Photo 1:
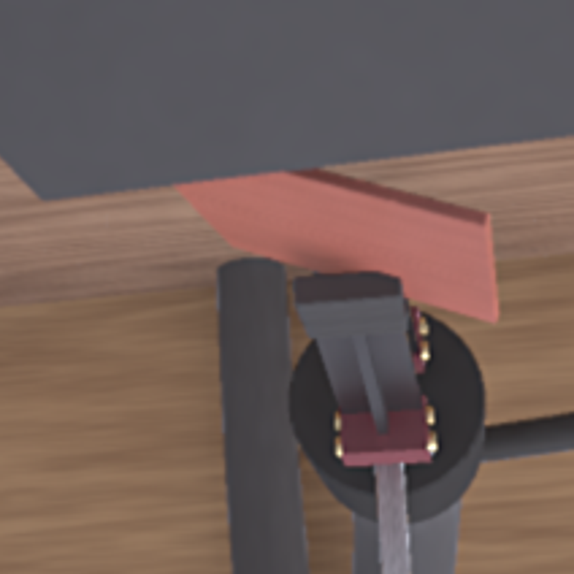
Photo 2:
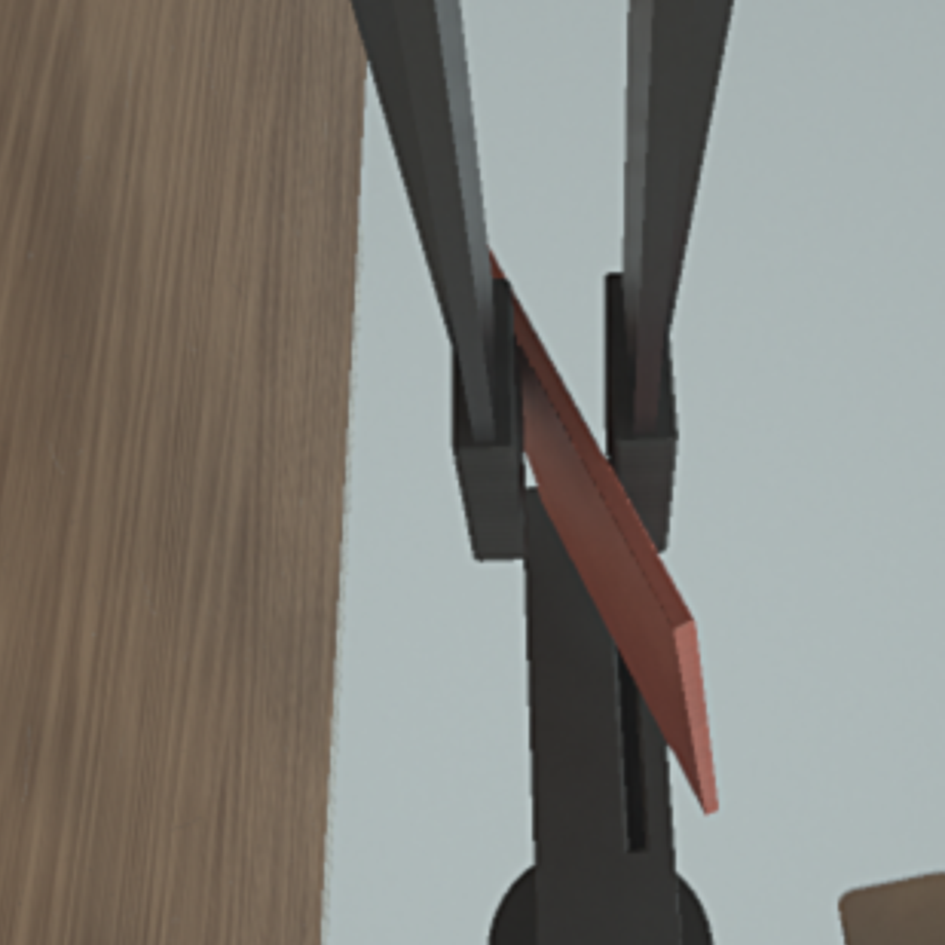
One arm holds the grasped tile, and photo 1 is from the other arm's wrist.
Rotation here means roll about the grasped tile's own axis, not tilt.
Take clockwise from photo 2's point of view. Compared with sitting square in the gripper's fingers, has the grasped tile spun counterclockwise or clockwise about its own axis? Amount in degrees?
22° counterclockwise

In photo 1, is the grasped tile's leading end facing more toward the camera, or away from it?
toward
